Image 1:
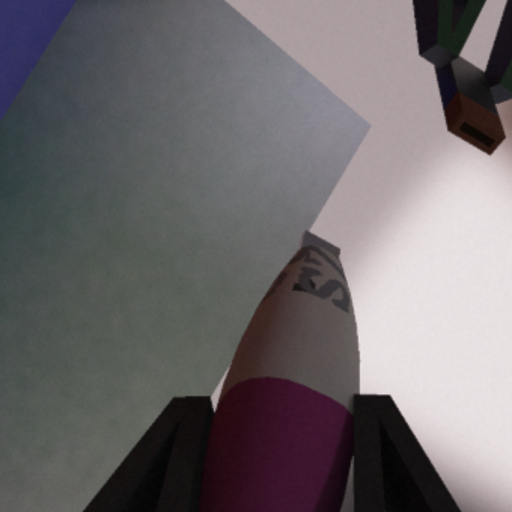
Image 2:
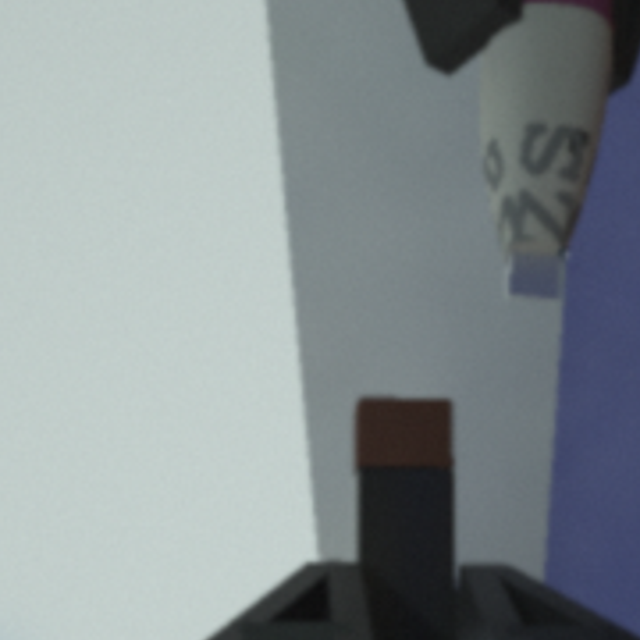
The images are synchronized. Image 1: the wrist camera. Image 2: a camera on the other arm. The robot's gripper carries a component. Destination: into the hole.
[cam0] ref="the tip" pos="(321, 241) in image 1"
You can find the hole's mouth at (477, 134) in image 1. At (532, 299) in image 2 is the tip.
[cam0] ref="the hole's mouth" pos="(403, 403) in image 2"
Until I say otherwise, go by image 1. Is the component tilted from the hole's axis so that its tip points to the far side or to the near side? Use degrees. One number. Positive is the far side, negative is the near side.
1
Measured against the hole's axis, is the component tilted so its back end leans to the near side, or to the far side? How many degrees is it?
near side, 1°
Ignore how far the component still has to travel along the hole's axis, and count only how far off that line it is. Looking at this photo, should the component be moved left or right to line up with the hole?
It should be moved right.
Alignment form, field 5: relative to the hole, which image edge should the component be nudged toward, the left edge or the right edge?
Right edge
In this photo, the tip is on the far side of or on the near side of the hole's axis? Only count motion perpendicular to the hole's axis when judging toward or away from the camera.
far side
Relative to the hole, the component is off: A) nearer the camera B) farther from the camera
B
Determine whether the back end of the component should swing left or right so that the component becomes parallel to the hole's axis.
right
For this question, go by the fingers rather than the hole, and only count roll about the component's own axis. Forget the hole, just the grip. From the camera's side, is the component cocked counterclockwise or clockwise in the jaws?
clockwise
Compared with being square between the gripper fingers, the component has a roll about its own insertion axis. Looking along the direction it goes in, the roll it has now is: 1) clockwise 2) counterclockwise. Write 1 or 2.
1
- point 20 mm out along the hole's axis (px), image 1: (496, 208)
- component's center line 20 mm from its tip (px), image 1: (302, 339)
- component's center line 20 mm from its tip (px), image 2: (540, 146)
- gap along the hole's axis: 19.1 mm
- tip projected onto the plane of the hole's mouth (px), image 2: (535, 458)
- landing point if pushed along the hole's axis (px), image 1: (324, 170)
